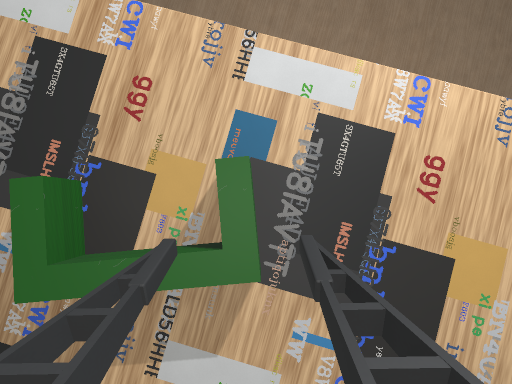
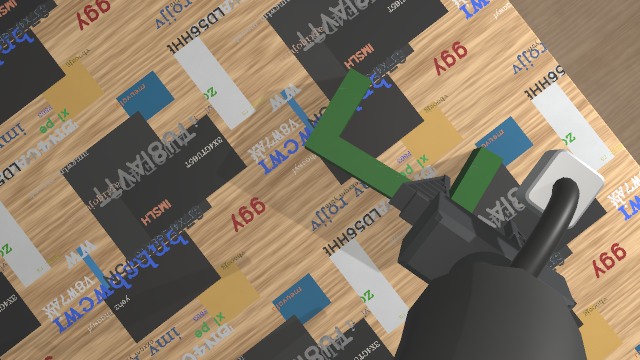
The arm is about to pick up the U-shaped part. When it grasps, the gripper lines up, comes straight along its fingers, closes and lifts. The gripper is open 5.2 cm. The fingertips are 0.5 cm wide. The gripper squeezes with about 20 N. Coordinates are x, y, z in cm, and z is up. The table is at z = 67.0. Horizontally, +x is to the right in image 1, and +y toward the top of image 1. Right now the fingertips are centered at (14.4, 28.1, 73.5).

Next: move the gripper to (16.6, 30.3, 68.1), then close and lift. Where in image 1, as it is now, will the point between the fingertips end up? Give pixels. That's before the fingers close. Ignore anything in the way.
(279, 198)

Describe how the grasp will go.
A finger hits the U-shaped part on the way in.
